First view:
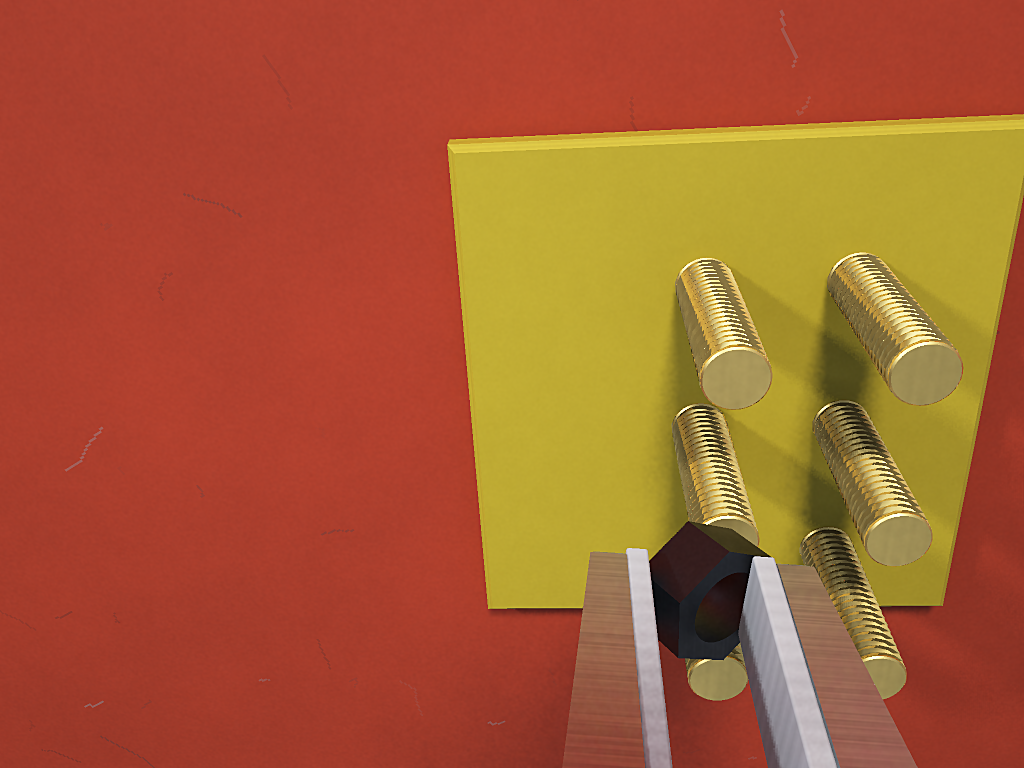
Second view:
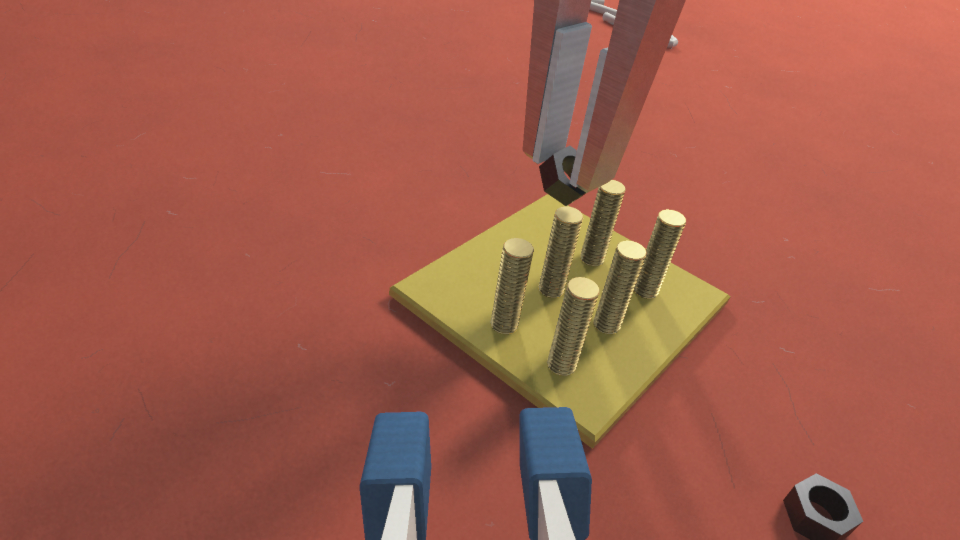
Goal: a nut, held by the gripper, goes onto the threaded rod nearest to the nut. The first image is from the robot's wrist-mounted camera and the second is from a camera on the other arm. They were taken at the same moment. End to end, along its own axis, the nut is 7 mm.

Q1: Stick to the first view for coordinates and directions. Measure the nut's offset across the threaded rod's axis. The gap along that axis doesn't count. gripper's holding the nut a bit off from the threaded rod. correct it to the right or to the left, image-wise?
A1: to the right
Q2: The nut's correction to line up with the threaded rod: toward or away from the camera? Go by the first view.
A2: Away
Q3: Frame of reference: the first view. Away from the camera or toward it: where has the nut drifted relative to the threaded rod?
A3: Toward it
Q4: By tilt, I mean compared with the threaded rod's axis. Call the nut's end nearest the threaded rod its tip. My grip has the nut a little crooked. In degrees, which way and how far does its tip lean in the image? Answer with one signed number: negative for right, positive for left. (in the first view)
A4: 33°
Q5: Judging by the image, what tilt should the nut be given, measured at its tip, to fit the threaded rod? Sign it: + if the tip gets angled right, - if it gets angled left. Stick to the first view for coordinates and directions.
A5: 33°
